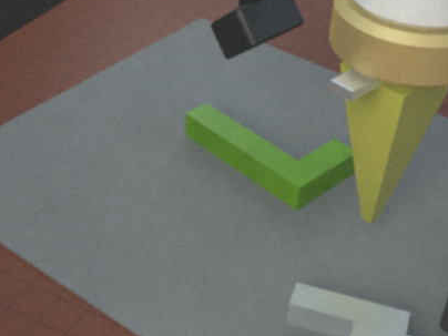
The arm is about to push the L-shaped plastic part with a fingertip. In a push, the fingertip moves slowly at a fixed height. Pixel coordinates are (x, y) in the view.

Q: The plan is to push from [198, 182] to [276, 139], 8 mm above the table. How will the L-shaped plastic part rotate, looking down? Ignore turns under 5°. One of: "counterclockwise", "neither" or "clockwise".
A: clockwise
